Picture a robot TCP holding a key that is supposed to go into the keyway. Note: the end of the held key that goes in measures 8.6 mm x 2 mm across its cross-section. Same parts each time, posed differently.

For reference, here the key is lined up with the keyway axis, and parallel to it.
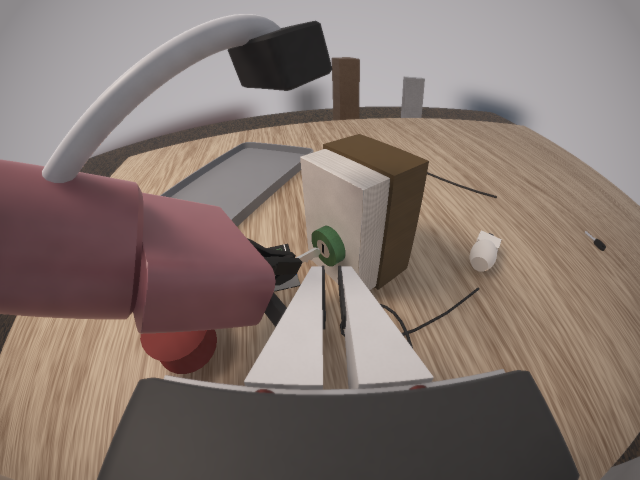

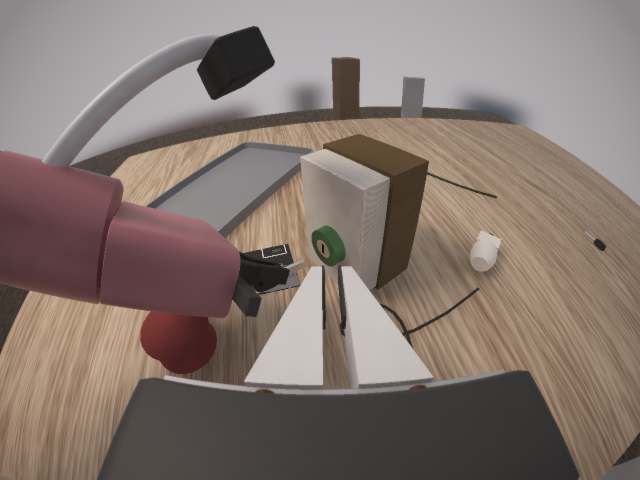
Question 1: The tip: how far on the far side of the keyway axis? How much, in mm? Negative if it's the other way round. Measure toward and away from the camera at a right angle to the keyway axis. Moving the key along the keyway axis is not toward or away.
1.1
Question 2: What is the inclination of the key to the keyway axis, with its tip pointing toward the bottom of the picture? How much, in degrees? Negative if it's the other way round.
5.6
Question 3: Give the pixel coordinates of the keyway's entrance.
(323, 248)
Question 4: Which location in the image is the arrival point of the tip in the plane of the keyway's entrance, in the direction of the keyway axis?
(324, 253)

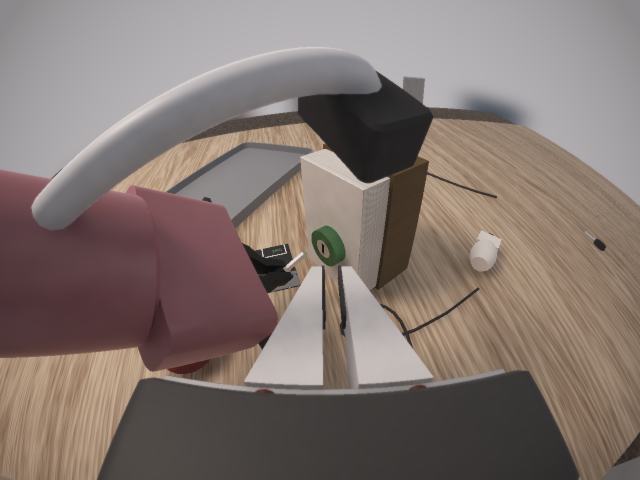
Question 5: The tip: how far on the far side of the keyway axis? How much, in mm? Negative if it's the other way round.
1.9
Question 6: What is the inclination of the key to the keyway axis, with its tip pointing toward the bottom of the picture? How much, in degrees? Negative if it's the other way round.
-12.3
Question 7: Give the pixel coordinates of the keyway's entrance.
(323, 248)
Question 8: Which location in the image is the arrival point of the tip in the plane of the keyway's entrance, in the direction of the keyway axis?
(319, 245)

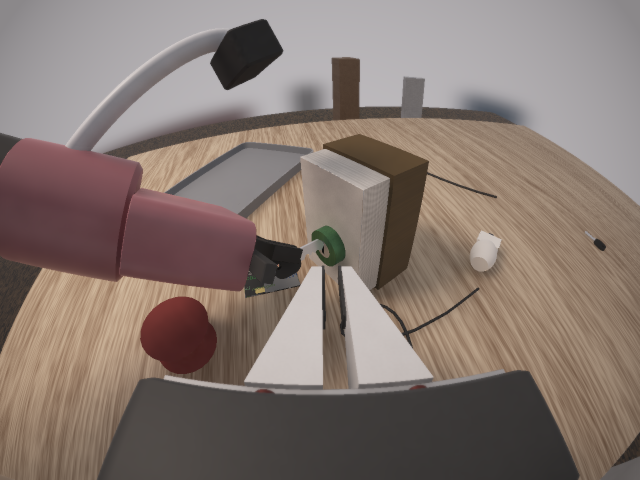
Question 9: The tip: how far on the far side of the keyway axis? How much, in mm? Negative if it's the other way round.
-4.4
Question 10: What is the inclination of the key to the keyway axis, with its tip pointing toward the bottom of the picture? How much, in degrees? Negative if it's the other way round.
0.8
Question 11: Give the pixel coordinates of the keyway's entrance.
(323, 248)
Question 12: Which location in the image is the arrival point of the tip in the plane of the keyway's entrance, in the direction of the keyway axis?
(322, 242)

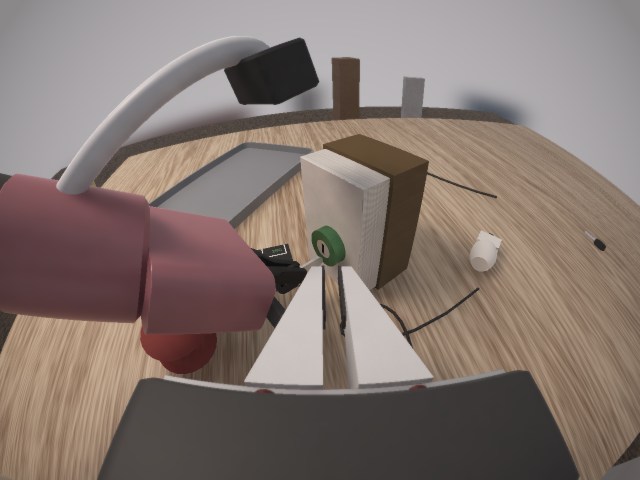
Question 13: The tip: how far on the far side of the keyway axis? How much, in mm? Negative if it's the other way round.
6.9
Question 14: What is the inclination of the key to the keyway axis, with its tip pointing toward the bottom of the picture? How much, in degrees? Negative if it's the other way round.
-1.2
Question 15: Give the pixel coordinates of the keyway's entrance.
(323, 248)
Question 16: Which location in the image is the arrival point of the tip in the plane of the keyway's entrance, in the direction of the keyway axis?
(323, 258)

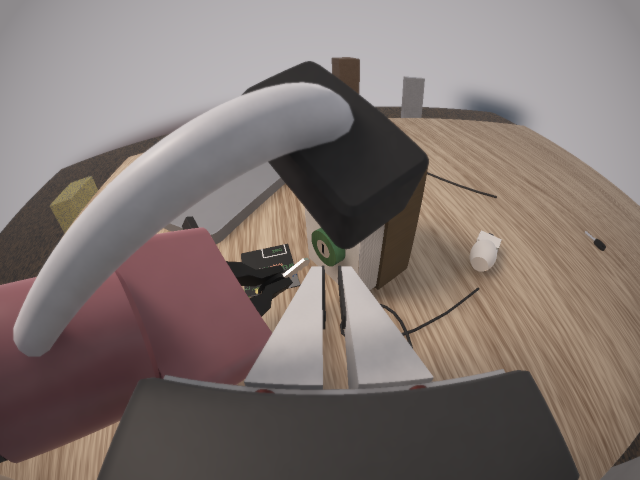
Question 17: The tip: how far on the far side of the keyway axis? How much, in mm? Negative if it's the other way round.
-4.5
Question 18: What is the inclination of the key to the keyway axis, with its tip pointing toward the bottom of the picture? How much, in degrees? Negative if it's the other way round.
-9.7
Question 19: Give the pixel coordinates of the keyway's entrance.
(323, 248)
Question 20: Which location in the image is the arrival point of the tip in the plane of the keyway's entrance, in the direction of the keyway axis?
(326, 249)

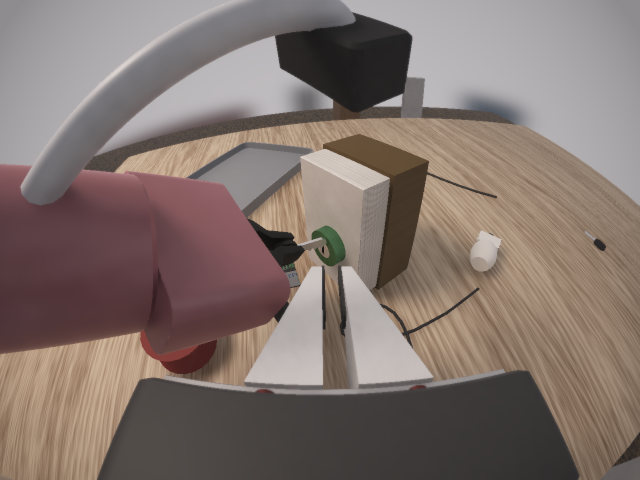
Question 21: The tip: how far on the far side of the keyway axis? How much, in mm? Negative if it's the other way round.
-10.2
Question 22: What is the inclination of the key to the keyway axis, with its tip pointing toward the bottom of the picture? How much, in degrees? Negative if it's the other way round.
10.6
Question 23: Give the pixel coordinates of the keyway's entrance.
(323, 248)
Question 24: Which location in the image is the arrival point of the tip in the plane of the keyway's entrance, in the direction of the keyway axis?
(326, 241)

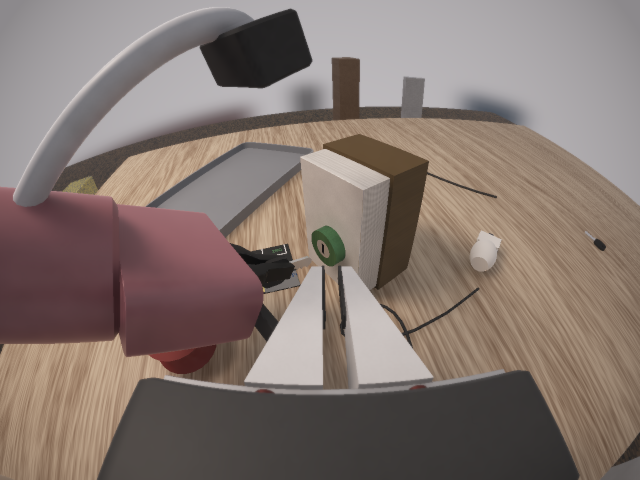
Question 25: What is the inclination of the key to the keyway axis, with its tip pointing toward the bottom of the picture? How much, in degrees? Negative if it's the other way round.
8.3
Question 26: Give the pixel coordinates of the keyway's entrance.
(323, 248)
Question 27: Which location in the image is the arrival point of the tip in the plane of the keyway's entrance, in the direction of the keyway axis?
(324, 252)
